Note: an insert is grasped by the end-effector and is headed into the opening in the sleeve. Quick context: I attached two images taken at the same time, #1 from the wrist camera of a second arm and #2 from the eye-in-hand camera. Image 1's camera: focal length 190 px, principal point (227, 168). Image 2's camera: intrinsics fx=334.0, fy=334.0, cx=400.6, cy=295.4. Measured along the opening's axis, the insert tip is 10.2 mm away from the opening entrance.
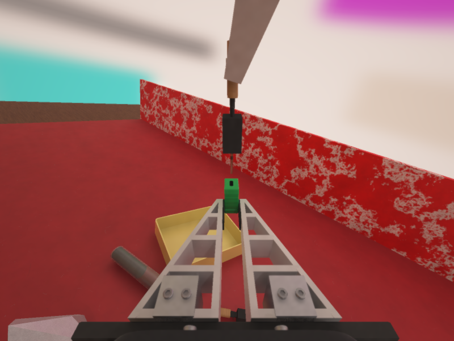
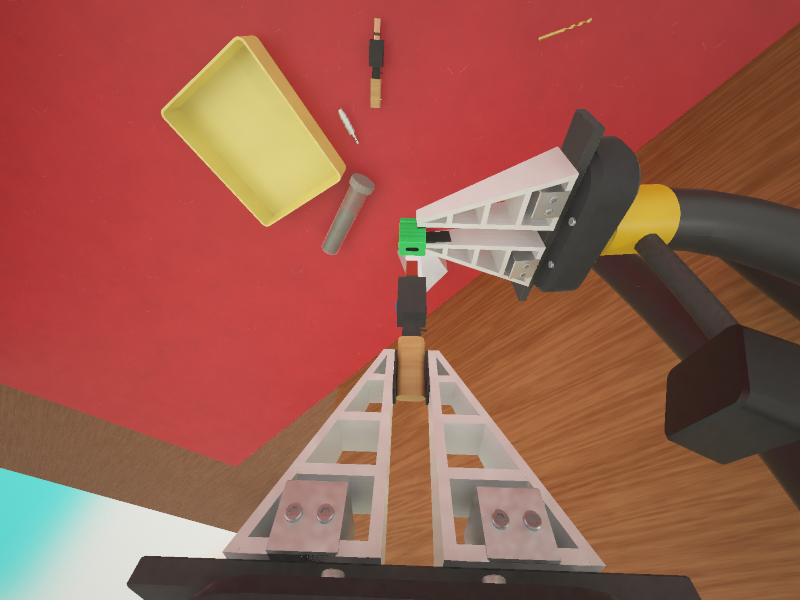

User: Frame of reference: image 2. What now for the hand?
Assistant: It's lined up and straight, so push it straight in.
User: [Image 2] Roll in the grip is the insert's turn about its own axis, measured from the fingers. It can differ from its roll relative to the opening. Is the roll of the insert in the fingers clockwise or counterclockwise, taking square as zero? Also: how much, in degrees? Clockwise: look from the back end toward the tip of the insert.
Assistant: 0.0°
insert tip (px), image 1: (231, 171)
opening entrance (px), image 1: (231, 183)
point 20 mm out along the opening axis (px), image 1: (231, 159)
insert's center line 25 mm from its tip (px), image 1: (231, 139)
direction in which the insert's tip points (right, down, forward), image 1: [0.00, 0.89, 0.46]
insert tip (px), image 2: (412, 261)
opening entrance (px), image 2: (412, 249)
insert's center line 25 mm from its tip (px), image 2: (411, 294)
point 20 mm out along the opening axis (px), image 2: (411, 273)
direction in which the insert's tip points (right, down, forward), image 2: [0.03, -0.77, 0.64]
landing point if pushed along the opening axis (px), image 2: (412, 249)
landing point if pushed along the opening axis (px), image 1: (231, 183)
